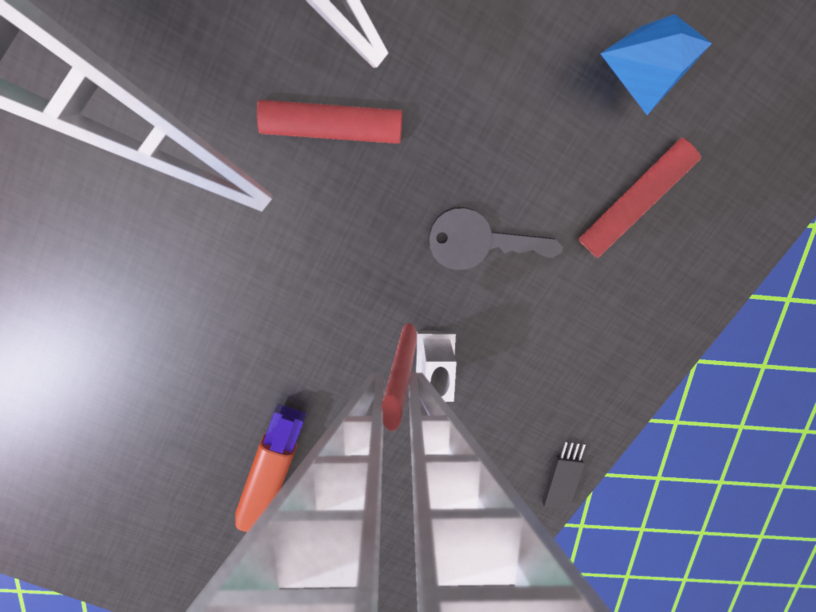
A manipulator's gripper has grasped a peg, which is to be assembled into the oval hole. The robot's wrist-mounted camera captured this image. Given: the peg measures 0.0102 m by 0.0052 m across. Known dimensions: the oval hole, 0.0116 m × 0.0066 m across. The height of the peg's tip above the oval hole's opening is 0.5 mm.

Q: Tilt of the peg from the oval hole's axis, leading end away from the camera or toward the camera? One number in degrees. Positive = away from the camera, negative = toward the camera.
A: -1
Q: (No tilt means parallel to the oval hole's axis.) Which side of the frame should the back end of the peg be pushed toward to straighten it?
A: Right
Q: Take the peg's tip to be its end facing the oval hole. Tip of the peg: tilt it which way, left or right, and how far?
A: 7° to the left
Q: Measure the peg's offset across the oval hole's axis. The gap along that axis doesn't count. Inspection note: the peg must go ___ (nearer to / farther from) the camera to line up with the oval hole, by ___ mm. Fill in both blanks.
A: Farther from, 18.2 mm
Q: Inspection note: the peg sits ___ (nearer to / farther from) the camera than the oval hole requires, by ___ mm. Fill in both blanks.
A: Nearer to, 18.2 mm
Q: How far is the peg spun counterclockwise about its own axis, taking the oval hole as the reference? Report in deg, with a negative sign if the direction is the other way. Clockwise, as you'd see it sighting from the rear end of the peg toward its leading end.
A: 1
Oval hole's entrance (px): (440, 381)
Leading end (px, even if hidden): (409, 336)
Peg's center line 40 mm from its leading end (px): (393, 402)
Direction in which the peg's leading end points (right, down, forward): [0.10, -0.36, 0.93]
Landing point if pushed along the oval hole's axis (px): (409, 336)
